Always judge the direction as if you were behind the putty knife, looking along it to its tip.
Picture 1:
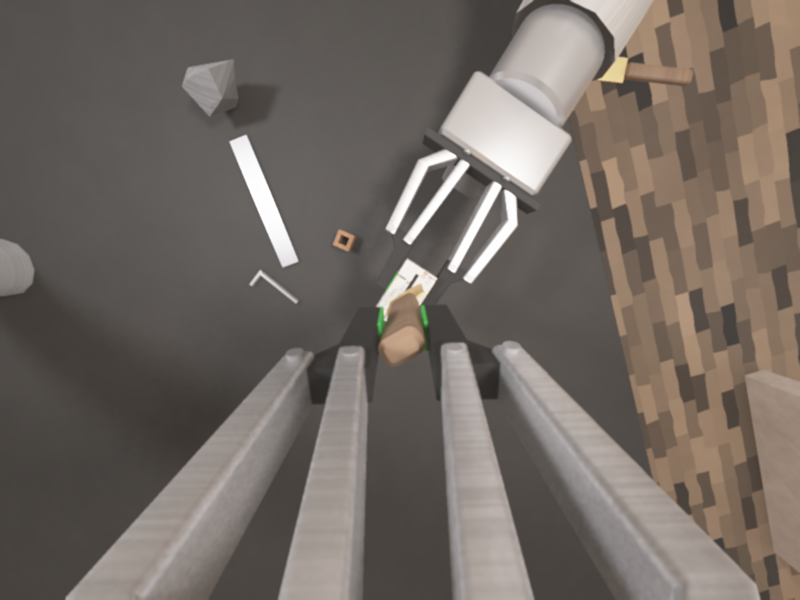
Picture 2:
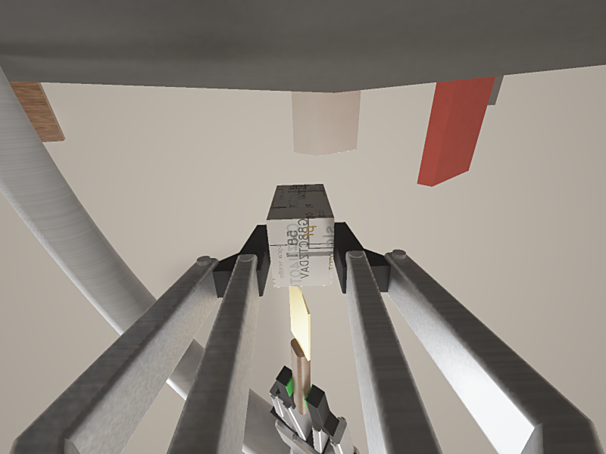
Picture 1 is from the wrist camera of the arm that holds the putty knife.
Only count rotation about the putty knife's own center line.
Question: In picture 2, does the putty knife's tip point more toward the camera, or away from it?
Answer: toward
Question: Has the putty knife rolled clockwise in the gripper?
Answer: no
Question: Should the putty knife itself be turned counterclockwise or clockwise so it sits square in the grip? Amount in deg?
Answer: 29 degrees clockwise
